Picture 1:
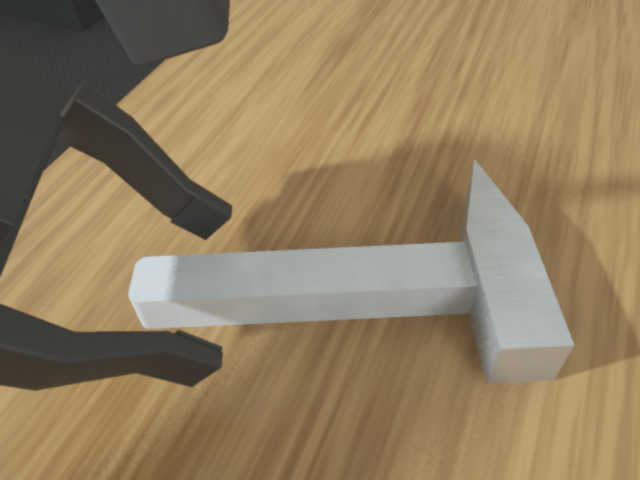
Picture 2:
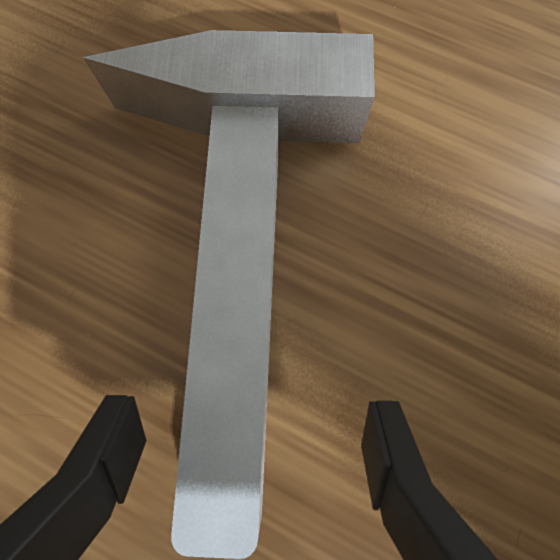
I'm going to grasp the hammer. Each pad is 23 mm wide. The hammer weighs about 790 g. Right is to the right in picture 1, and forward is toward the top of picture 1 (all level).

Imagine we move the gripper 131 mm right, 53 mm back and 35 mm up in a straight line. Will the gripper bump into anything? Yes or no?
No
